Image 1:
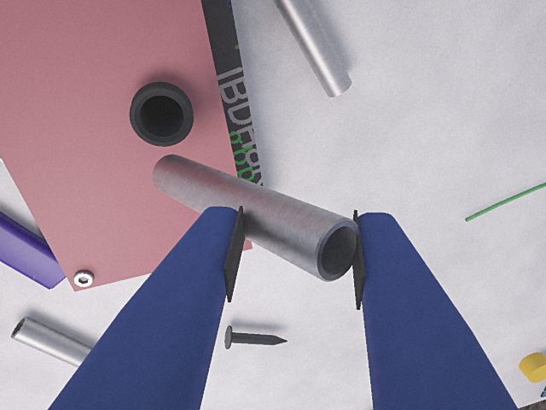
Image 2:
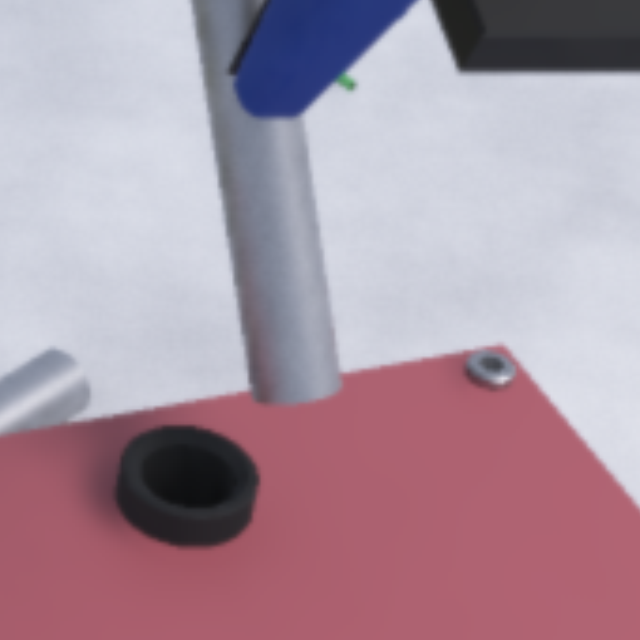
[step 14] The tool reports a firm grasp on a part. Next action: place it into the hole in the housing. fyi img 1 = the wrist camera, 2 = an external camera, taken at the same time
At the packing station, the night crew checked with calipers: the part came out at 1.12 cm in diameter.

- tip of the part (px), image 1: [171, 174]
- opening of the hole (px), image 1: [162, 118]
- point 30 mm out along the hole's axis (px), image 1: [158, 162]
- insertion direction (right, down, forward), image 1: [-0.21, -0.50, 0.84]
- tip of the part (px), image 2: [296, 391]
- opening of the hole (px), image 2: [190, 468]
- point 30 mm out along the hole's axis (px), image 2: [227, 279]
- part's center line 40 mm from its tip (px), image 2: [249, 74]
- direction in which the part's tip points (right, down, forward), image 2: [0.19, 0.96, 0.22]
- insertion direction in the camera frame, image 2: [-0.04, 0.77, 0.63]
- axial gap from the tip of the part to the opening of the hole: 10.6 mm
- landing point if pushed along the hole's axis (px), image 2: [282, 454]
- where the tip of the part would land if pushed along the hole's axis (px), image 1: [171, 158]

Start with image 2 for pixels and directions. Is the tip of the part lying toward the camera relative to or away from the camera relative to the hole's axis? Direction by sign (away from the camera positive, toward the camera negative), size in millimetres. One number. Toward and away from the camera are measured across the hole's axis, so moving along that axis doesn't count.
6.4

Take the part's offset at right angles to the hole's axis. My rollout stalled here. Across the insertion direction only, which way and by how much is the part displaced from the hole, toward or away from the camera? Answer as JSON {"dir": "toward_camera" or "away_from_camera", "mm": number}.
{"dir": "away_from_camera", "mm": 6.4}

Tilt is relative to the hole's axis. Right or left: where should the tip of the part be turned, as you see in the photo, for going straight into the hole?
left

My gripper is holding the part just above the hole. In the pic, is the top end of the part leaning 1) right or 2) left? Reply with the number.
2

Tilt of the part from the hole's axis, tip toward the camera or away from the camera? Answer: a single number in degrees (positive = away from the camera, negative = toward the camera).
-22

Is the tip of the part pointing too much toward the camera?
Yes

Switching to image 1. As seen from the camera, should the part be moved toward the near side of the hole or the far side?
near

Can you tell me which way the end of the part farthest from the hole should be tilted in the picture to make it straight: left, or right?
Left

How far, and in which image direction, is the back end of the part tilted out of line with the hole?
26° to the right
